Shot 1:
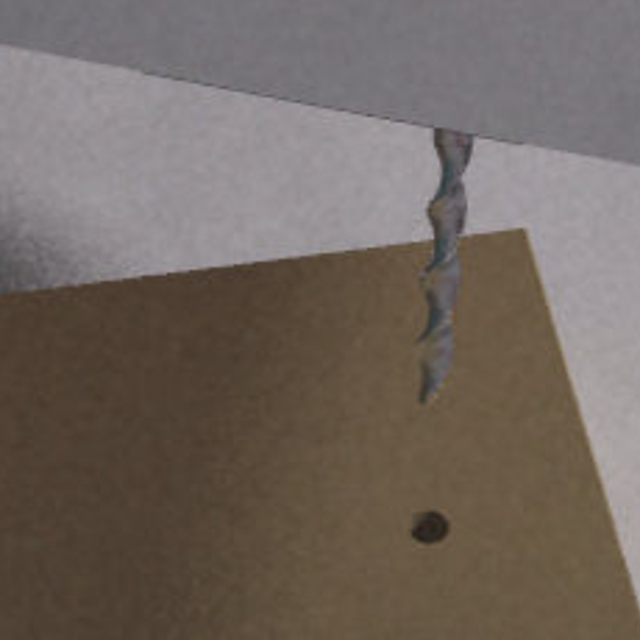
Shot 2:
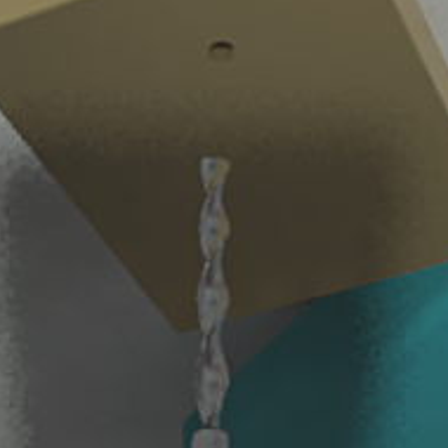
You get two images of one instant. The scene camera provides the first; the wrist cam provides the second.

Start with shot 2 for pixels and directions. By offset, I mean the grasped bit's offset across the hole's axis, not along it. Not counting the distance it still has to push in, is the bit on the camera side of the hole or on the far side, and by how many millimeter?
On the far side, 1.0 mm.

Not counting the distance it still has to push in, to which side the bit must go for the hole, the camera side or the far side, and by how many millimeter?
To the camera side, 1.0 mm.

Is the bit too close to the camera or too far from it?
Too far
